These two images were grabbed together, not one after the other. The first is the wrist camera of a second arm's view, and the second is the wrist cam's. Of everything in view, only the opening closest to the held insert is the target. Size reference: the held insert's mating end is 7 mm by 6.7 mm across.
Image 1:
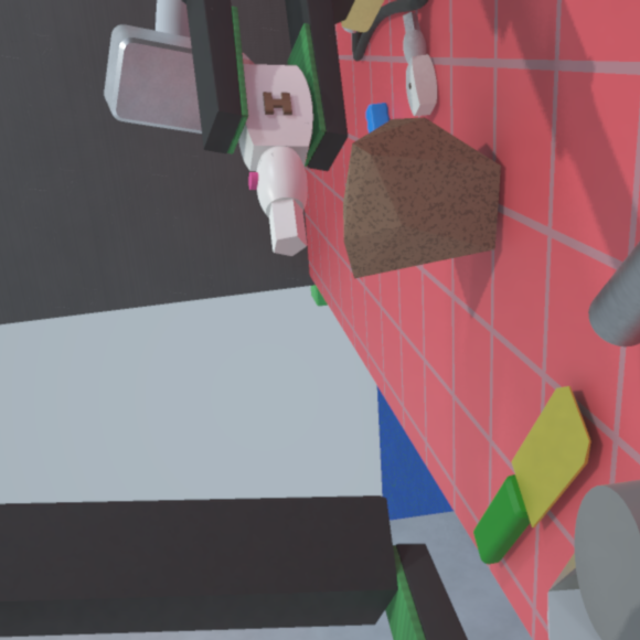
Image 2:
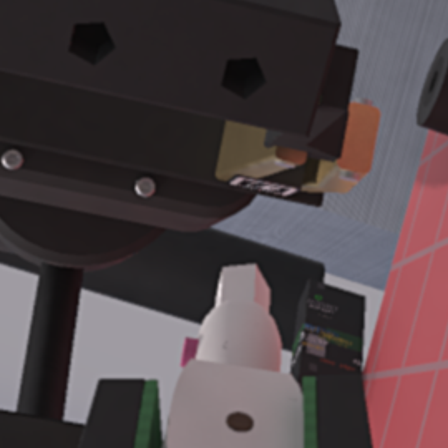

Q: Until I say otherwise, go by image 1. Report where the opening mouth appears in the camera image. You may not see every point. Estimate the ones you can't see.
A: (299, 514)
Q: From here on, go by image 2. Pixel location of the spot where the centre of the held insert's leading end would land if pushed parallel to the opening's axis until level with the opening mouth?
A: (235, 124)
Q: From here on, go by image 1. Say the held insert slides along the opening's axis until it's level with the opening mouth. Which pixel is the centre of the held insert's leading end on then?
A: (309, 494)
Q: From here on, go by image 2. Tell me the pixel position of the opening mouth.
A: (243, 77)
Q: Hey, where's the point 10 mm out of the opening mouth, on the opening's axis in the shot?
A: (244, 99)
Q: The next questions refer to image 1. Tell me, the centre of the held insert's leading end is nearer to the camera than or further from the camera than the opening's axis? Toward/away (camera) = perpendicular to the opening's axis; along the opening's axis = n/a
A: Nearer
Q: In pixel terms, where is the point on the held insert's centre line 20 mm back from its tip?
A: (280, 168)
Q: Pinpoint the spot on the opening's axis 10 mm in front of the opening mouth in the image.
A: (295, 463)
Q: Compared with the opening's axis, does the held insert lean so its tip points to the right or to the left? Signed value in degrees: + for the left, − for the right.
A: -2
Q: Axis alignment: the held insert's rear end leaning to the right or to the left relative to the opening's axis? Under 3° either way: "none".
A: none
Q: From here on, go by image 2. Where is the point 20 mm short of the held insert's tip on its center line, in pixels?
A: (236, 377)
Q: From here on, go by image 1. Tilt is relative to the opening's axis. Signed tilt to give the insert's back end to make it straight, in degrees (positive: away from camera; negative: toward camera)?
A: +4°
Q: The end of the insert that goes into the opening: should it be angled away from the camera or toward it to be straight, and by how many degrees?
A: Toward the camera, 4°
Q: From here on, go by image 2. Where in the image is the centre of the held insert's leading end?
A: (242, 283)
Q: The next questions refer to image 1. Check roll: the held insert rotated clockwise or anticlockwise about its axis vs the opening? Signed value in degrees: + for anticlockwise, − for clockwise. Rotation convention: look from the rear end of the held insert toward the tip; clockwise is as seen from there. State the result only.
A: 3
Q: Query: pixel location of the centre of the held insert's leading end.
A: (289, 246)
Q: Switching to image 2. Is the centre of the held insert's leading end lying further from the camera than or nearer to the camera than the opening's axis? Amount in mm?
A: 8.6 mm further
